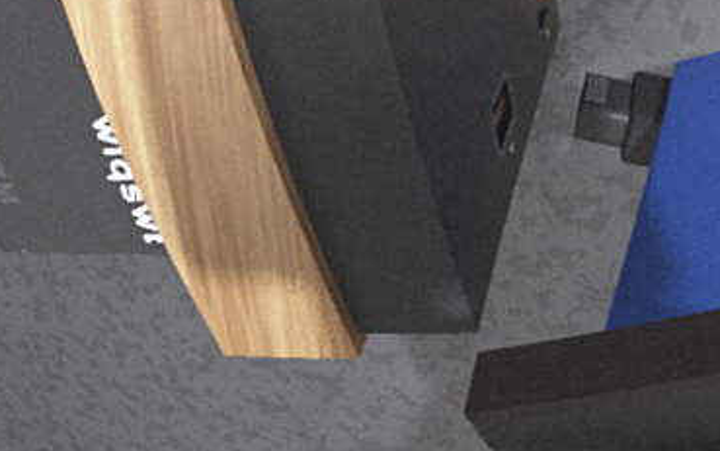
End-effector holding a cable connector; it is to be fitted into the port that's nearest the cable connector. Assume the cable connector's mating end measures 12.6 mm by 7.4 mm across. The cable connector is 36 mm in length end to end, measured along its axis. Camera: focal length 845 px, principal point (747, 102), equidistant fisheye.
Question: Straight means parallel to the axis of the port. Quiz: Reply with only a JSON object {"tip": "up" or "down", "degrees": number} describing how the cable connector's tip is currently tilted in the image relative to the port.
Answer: {"tip": "up", "degrees": 16.0}

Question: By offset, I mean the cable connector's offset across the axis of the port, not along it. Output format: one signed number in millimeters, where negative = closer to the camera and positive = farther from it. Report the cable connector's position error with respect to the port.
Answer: 11.1

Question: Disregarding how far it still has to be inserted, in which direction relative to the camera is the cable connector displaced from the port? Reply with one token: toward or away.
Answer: away

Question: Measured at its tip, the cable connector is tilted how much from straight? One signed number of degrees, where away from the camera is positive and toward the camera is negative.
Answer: -11.1°
